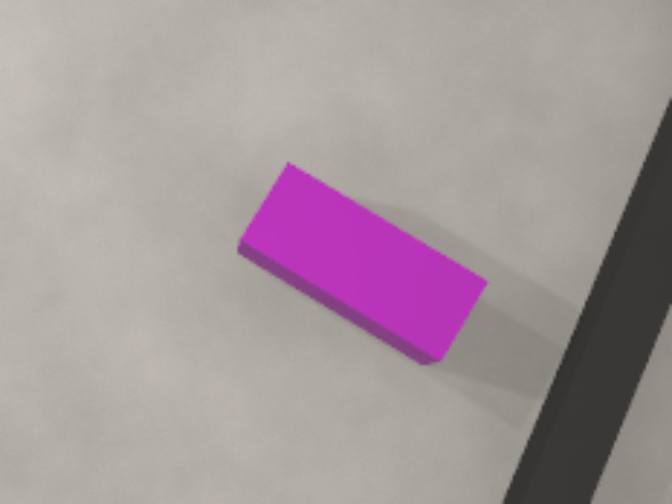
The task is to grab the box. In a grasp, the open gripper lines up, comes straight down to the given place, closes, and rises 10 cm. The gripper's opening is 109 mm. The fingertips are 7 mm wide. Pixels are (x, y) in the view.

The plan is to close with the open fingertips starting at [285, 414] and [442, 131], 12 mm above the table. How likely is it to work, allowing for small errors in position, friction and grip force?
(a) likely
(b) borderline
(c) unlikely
a
